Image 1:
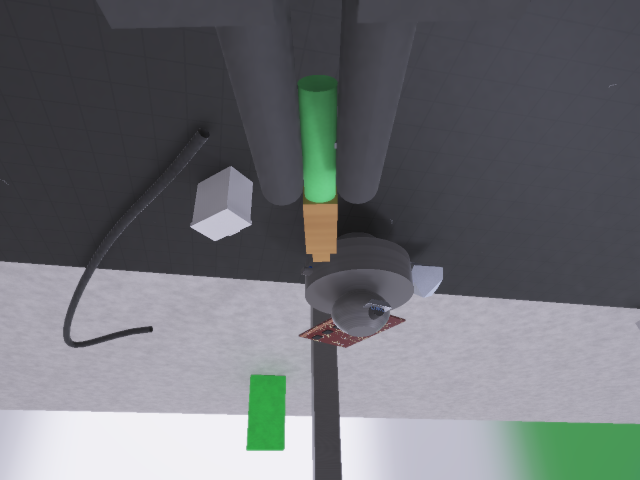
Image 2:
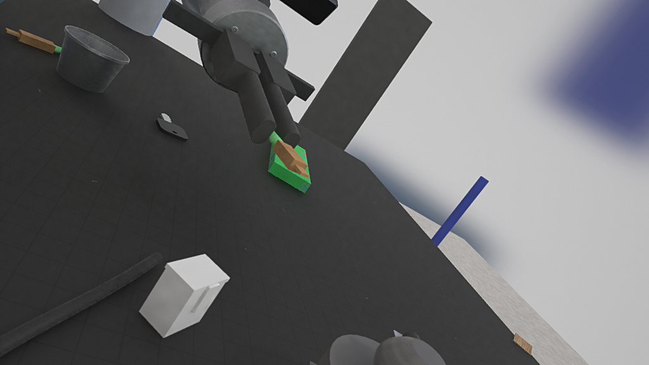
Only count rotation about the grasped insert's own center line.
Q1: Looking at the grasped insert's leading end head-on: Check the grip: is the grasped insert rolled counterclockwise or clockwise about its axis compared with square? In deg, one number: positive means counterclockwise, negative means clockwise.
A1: 0
